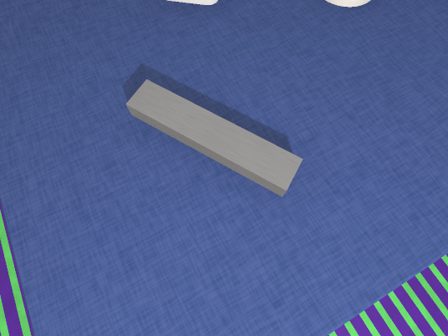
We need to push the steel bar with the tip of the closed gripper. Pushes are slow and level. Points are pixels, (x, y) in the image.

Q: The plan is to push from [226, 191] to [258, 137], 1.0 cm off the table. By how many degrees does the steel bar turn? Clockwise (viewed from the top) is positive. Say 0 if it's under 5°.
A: -26
